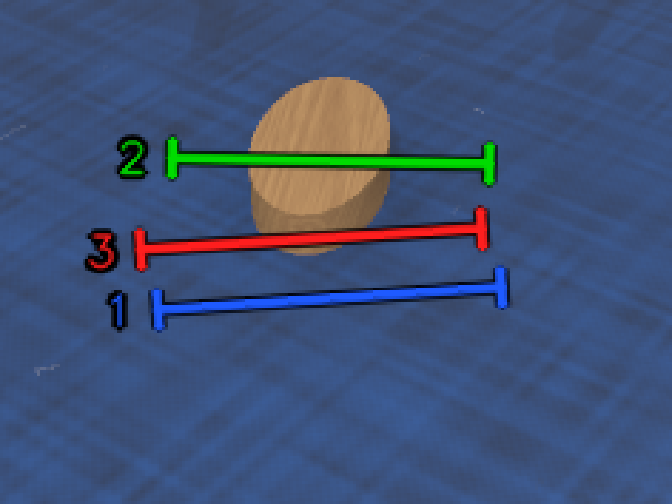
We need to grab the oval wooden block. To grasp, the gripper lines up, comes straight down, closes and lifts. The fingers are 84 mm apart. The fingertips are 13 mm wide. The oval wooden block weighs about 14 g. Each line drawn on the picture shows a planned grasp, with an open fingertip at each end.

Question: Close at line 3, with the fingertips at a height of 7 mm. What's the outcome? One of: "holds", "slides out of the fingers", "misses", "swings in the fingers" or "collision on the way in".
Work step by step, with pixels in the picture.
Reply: Open fingertips: (140, 249) and (481, 228)
Way in: clear.
The fingers overlap it by 6 mm from their tips.
They meet a corner or a slope.
That's too steep for friction to hold.
Answer: slides out of the fingers
